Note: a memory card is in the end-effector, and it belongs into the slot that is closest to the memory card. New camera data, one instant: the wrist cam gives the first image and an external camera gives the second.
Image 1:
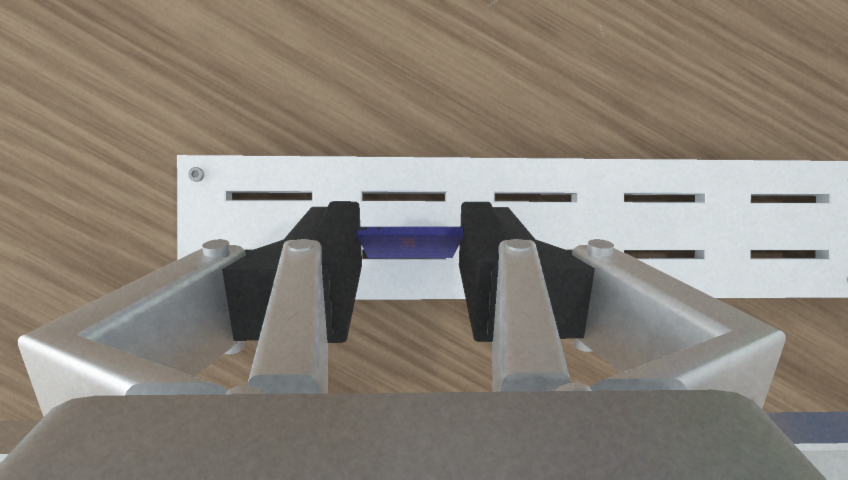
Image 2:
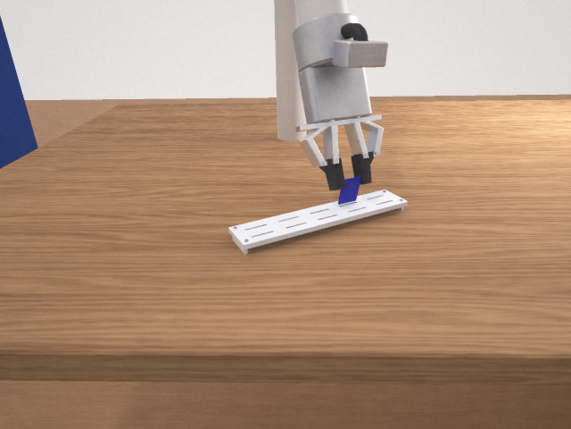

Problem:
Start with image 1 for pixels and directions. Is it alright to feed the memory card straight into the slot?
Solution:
No. Tilt the memory card's back end 11 degrees down in the image, pivoting on its leading end. Shift the memory card 1.8 mm left. Then slide it straight in.
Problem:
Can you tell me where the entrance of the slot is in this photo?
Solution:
(404, 254)
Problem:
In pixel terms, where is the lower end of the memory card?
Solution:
(410, 254)
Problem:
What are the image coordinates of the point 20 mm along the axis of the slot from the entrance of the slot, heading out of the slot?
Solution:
(404, 256)
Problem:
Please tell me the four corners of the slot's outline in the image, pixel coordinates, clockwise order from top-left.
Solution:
(361, 249), (446, 249), (446, 258), (361, 259)
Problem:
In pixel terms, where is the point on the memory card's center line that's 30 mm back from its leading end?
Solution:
(410, 232)
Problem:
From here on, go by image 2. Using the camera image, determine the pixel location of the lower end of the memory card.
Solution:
(347, 202)
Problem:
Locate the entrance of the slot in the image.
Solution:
(348, 204)
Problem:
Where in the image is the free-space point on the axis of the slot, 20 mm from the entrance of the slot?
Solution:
(349, 187)
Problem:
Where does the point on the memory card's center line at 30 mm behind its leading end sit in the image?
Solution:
(351, 179)
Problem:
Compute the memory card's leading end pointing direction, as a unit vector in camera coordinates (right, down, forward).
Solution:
[-0.09, 0.81, 0.58]
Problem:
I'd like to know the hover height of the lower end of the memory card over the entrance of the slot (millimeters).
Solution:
2.6 mm
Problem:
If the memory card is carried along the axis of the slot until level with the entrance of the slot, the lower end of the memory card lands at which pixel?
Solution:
(346, 204)
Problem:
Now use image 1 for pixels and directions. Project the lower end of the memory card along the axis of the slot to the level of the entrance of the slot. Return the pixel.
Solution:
(410, 254)
